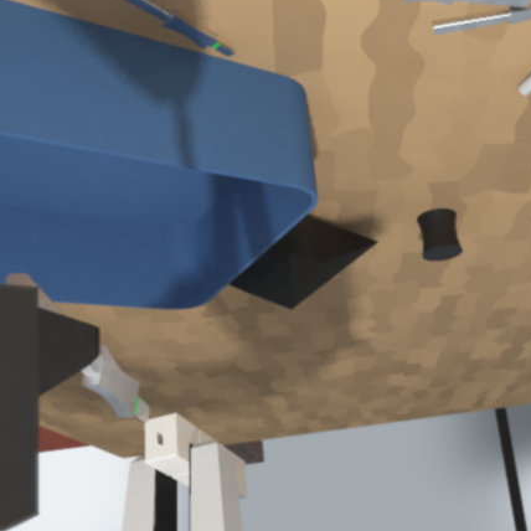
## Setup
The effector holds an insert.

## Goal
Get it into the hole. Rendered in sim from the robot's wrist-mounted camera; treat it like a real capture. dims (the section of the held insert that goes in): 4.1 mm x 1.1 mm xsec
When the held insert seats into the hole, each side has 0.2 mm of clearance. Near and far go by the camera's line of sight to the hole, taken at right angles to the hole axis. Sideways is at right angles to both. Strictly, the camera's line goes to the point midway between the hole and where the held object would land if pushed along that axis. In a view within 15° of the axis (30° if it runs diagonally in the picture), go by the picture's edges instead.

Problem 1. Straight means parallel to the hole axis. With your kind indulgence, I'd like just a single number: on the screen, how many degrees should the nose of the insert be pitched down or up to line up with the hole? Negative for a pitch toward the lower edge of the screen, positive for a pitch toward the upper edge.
+5°
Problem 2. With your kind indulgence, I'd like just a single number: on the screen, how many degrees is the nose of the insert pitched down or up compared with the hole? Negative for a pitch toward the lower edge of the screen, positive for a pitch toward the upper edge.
-5°
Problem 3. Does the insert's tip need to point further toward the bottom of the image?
No
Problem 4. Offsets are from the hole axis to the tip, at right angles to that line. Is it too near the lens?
No
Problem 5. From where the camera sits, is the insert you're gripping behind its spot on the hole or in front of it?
Behind
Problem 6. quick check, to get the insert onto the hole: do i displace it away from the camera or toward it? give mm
toward the camera, 3.8 mm
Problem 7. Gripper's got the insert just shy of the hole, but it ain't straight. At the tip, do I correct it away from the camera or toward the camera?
Toward
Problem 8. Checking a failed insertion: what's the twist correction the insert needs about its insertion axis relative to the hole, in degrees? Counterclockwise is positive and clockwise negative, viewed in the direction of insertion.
10°
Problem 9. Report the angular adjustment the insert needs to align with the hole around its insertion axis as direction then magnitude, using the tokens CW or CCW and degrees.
CCW 10
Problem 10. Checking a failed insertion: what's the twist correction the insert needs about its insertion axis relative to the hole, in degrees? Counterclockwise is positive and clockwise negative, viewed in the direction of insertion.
10°
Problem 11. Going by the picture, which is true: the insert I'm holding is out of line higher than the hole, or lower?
higher
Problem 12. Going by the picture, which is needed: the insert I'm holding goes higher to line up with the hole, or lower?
lower
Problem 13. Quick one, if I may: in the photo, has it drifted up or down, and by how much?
Up, 2.4 mm
